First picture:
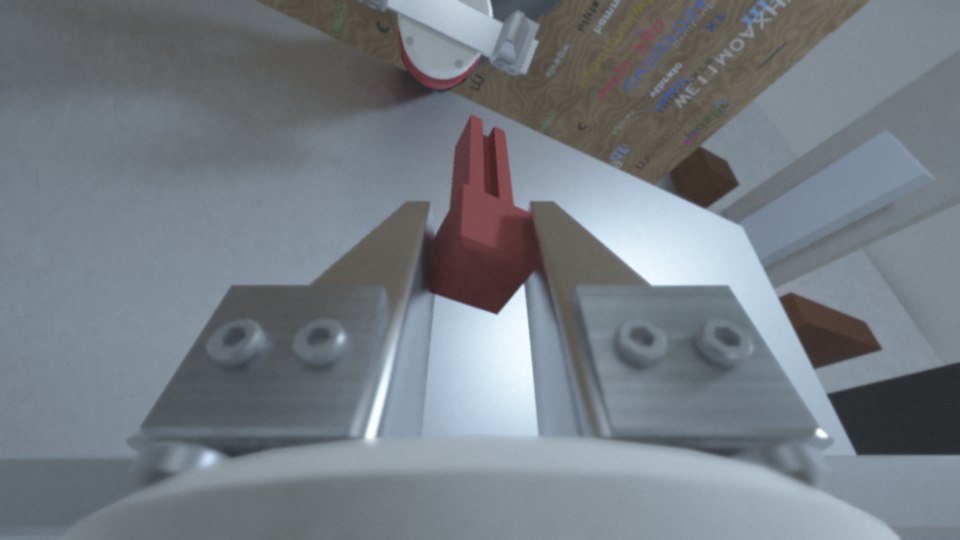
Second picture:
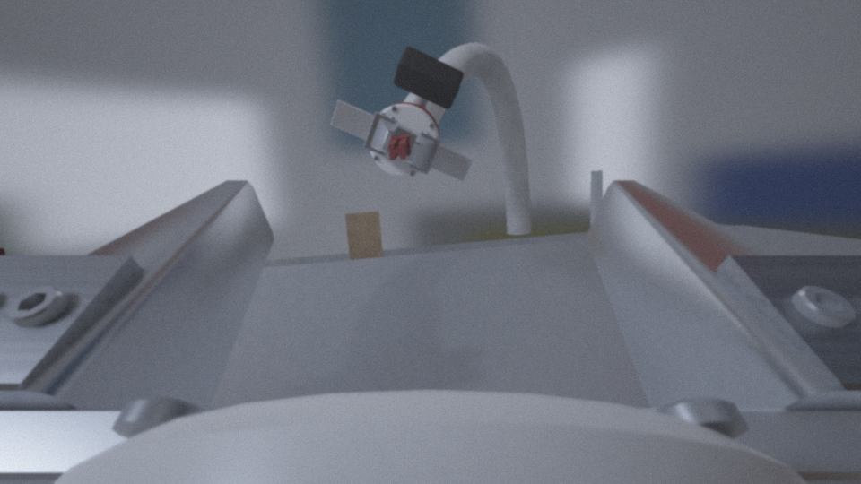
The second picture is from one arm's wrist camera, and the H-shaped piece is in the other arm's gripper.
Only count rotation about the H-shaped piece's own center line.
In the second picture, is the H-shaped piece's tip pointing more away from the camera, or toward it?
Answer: toward

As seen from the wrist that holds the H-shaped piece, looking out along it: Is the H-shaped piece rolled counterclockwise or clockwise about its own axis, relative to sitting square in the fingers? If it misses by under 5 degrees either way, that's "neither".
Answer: clockwise

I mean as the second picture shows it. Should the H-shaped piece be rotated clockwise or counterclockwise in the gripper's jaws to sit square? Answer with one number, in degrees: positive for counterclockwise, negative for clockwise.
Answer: -27.0
